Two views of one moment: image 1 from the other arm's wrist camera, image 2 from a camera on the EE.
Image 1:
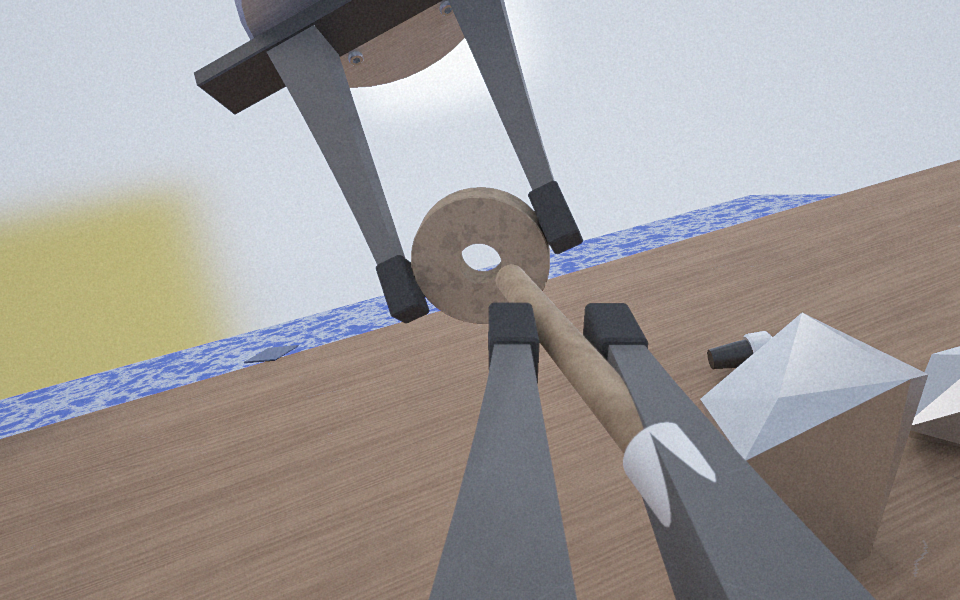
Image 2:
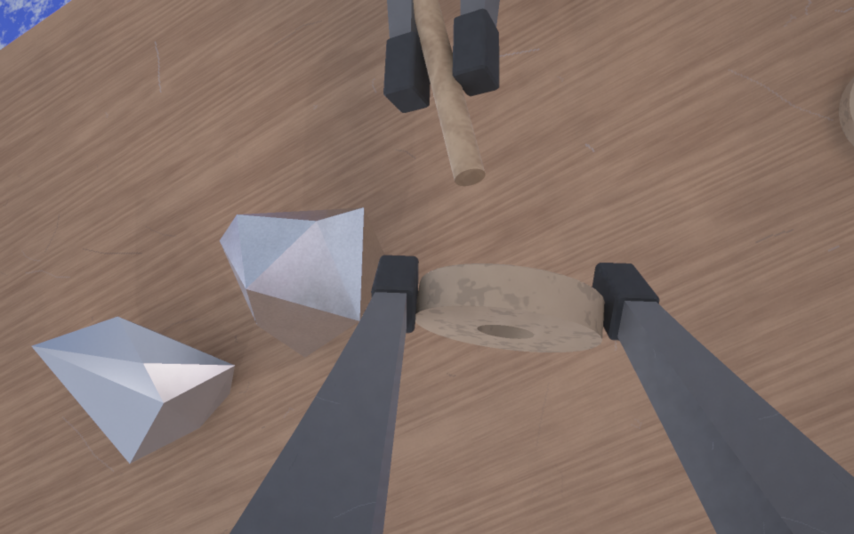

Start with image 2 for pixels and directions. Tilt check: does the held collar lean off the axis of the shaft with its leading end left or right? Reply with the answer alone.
right
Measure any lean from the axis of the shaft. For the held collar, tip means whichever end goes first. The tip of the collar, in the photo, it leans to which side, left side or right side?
right
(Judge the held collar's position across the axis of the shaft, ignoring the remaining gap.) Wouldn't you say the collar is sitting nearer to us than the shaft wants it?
No
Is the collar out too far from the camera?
Yes
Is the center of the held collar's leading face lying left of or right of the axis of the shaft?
right
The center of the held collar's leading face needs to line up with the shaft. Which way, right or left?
left
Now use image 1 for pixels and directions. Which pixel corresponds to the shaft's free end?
(510, 278)
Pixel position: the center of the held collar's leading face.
(479, 263)
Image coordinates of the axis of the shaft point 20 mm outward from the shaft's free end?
(486, 250)
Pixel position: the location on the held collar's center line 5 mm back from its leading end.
(481, 255)
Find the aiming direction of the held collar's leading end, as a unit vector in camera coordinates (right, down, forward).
[-0.08, 0.46, -0.88]
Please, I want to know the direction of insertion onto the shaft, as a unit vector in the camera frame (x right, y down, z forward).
[0.25, 0.37, -0.89]
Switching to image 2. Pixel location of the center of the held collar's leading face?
(509, 294)
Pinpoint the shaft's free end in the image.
(469, 177)
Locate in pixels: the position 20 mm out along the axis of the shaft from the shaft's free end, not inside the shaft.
(492, 266)
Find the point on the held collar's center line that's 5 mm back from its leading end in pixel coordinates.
(506, 319)
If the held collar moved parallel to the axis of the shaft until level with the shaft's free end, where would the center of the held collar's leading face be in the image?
(480, 186)
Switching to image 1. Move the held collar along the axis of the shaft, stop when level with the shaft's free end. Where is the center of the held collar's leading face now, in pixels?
(507, 300)
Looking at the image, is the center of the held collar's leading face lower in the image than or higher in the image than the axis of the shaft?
lower
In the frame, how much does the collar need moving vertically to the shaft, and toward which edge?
5.0 mm, toward the top edge
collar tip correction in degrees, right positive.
19
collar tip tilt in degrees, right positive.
-19
